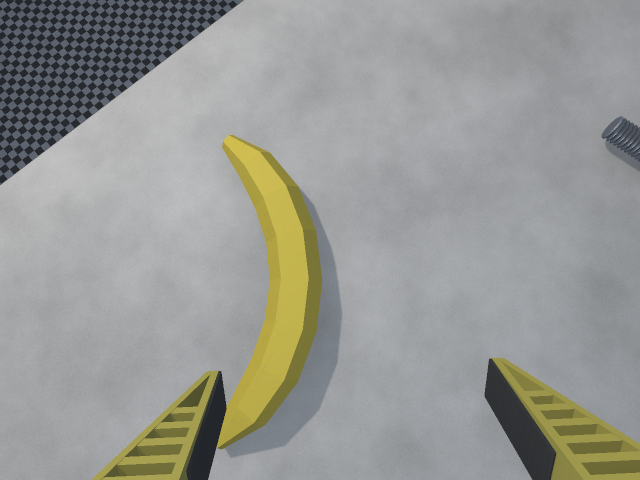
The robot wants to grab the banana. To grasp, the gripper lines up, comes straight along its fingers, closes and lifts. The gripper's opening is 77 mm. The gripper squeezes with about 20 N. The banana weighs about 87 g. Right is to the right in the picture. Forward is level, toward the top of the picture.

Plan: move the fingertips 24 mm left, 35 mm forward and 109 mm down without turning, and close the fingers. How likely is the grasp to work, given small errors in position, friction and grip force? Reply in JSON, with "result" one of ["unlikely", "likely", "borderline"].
{"result": "borderline"}

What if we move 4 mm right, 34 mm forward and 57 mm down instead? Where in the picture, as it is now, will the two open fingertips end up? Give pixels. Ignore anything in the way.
[266, 284] and [437, 276]

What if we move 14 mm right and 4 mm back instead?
[271, 404] and [535, 392]

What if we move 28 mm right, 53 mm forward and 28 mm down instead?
[320, 231] and [519, 223]

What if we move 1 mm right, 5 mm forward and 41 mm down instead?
[251, 356] and [446, 347]

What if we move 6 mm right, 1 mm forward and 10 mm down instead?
[249, 380] and [491, 368]

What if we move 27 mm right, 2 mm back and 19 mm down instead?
[315, 385] and [541, 374]
